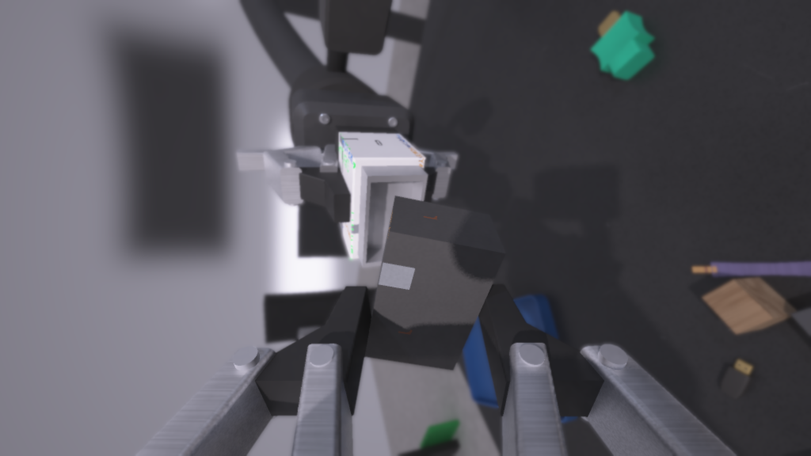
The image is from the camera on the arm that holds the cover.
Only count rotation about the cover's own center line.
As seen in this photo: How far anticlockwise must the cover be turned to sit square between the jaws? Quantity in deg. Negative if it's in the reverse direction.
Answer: +14
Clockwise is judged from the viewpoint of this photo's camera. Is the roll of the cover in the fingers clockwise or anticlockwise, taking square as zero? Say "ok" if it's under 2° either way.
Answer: Clockwise
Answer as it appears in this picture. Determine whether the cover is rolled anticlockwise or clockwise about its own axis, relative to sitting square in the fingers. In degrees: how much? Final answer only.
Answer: Clockwise, 14°
